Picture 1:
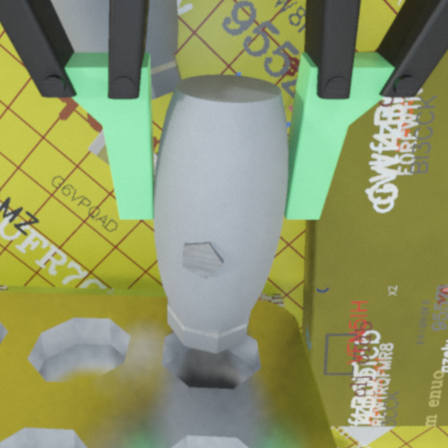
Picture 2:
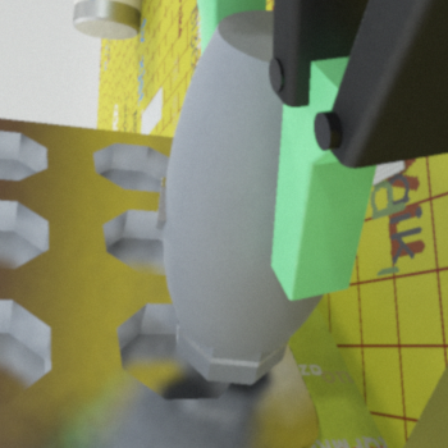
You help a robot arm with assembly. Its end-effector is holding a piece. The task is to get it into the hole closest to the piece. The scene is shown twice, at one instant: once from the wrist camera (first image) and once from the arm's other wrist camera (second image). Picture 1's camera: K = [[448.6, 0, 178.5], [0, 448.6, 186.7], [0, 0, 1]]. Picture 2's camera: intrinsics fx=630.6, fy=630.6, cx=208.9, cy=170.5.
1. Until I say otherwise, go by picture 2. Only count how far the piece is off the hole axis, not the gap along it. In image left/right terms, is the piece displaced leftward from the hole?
No

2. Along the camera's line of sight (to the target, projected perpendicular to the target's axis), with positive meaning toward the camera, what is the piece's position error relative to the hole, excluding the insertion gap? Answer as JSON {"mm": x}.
{"mm": -5.7}

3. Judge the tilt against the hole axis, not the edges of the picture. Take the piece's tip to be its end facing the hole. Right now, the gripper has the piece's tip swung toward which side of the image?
Right

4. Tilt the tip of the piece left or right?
Left

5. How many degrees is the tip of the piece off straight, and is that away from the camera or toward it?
5°, away from the camera

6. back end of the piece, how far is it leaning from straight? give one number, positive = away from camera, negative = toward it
-5°

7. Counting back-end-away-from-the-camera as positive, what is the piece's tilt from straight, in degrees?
-5 degrees
